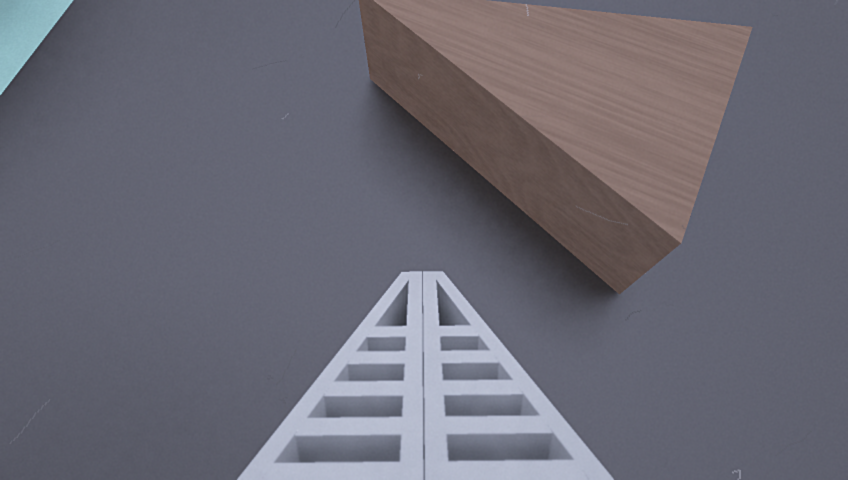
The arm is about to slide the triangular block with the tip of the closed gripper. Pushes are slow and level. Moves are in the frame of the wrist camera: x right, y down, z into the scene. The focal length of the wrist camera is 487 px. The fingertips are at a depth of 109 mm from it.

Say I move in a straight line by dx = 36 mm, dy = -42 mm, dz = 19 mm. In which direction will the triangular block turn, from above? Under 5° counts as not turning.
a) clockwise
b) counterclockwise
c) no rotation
c

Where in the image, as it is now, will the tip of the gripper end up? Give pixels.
[559, 125]

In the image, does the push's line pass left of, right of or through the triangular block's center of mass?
Through it

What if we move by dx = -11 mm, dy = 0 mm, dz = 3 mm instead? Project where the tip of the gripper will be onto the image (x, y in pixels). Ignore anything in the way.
[375, 291]

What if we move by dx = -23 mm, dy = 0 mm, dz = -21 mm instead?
[294, 305]

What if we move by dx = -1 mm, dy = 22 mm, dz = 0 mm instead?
[418, 390]

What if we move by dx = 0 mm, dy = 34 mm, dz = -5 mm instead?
[422, 453]

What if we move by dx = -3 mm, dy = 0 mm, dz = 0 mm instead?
[407, 293]
